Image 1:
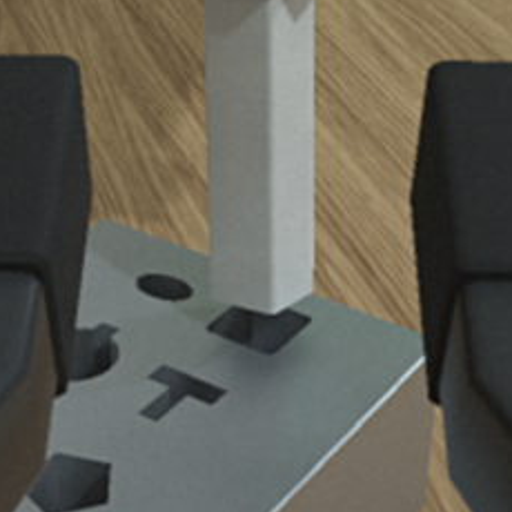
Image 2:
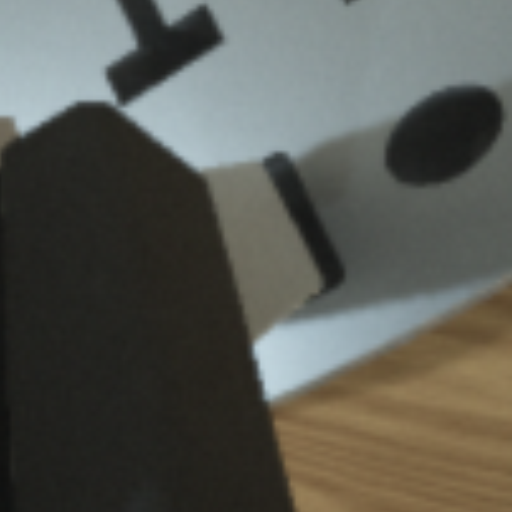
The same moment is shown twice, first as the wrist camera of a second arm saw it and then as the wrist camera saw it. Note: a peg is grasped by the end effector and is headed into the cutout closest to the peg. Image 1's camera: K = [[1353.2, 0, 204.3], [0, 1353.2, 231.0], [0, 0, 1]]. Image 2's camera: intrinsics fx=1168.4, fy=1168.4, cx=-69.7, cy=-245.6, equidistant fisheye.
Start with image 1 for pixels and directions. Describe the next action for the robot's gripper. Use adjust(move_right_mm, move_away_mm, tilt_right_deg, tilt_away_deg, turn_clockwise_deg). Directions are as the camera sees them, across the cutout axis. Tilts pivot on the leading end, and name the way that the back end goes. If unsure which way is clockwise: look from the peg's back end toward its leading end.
adjust(-0.5, -0.3, 2, -11, -1)
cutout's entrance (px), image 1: (259, 323)
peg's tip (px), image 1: (261, 294)
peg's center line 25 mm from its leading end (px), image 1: (260, 194)
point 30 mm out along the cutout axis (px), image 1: (261, 215)
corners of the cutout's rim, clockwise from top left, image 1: (202, 329), (247, 293), (315, 318), (271, 356)
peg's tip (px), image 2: (226, 255)
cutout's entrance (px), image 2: (253, 248)
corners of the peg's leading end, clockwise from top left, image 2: (131, 224), (258, 155), (326, 286), (194, 352)
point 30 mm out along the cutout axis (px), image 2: (141, 259)
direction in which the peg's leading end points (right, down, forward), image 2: [0.48, 0.28, 0.83]
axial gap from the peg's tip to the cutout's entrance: 8.3 mm
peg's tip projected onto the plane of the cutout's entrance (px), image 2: (253, 252)
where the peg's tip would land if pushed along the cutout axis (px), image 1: (261, 323)
